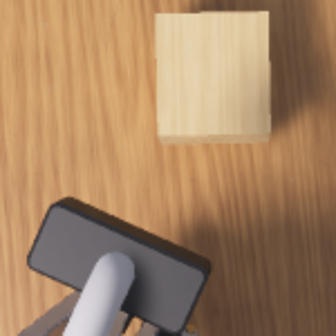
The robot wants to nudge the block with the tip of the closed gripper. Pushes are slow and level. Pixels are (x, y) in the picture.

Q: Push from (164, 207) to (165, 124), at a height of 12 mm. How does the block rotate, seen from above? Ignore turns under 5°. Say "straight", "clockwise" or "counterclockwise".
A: clockwise
